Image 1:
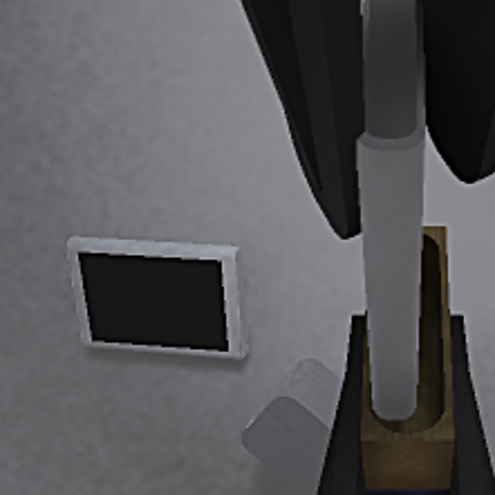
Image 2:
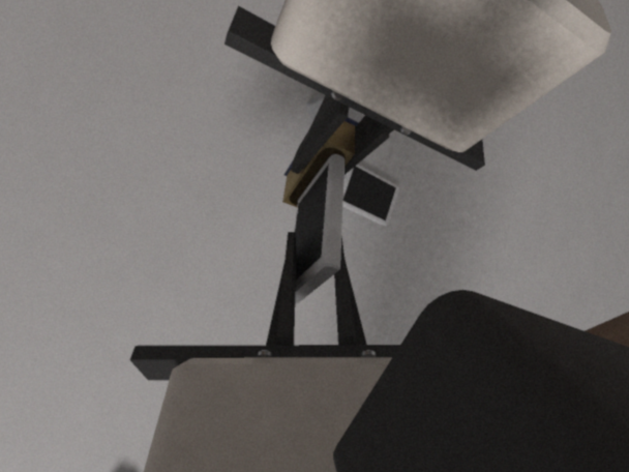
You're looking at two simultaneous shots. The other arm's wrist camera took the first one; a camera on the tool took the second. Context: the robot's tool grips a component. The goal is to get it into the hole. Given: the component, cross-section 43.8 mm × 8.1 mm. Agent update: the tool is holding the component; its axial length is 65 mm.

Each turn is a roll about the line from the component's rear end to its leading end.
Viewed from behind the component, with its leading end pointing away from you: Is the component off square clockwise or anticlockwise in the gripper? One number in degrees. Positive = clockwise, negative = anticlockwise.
28
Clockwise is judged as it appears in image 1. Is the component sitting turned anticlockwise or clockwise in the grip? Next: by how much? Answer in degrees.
28° clockwise
